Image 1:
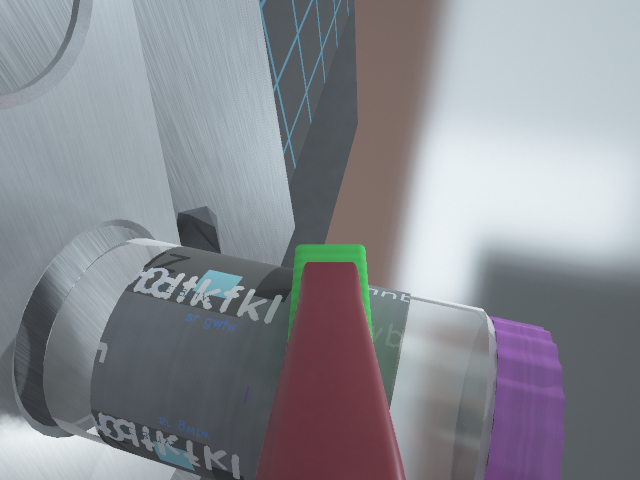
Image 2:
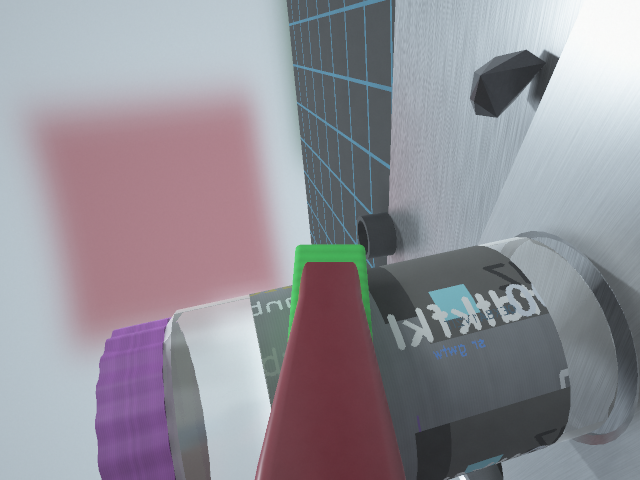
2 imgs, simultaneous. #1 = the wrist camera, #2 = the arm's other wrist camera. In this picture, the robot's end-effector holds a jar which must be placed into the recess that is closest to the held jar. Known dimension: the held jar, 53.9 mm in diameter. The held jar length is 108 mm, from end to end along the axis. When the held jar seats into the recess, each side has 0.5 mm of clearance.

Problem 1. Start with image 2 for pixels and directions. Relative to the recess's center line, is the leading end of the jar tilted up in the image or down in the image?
up

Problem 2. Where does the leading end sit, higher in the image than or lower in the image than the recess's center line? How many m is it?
0.001 m higher

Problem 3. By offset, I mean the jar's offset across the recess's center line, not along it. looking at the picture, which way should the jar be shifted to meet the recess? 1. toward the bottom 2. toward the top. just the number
1

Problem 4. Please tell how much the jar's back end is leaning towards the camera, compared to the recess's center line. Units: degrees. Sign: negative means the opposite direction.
1

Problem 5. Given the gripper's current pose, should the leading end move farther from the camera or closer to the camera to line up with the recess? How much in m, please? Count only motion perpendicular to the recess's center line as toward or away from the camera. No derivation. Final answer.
0.002 m farther

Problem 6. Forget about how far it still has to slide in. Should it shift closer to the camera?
No

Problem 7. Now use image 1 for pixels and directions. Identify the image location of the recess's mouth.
[107, 324]

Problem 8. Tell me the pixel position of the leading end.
[119, 331]

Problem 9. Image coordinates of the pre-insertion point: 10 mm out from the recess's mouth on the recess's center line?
[139, 331]

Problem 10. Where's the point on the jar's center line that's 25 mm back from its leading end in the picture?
[200, 352]

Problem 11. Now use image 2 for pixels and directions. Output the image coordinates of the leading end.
[541, 330]

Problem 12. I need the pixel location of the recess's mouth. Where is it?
[548, 333]

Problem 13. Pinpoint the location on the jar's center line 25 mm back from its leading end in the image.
[460, 352]

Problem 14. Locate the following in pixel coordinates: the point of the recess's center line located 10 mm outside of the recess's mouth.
[516, 340]

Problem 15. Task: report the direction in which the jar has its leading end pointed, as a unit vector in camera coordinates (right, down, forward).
[0.96, -0.19, 0.20]

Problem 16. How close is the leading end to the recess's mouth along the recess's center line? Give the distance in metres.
0.003 m

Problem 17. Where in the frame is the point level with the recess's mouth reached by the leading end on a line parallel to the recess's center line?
[550, 328]

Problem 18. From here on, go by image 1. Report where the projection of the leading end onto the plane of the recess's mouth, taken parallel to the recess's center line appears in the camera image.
[110, 329]

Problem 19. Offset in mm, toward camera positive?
-2 mm
